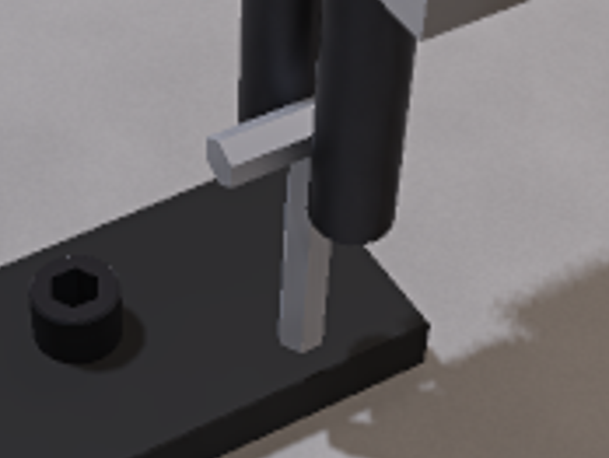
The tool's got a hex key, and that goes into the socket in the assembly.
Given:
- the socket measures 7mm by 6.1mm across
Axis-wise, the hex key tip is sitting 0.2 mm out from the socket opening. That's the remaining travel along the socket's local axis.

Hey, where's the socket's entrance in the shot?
[74, 287]

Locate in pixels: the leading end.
[300, 336]

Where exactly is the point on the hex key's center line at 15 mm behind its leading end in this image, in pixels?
[306, 253]

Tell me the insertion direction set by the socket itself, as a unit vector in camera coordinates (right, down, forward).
[-0.01, 0.59, 0.81]

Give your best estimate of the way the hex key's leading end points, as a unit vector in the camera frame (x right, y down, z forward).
[-0.02, 0.62, 0.78]

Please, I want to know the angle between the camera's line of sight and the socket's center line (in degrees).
41°

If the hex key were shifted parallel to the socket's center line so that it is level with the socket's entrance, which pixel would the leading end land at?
[300, 337]

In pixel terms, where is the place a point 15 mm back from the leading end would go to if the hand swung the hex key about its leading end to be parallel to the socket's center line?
[305, 256]

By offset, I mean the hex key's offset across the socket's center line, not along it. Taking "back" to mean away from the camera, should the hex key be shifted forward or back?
back

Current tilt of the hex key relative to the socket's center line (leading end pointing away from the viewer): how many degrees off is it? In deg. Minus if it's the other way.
-2

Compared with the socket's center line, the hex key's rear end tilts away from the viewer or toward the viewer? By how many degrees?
Away, 2°

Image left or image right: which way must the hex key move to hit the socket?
Image left

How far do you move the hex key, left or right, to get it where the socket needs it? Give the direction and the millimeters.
29 mm left
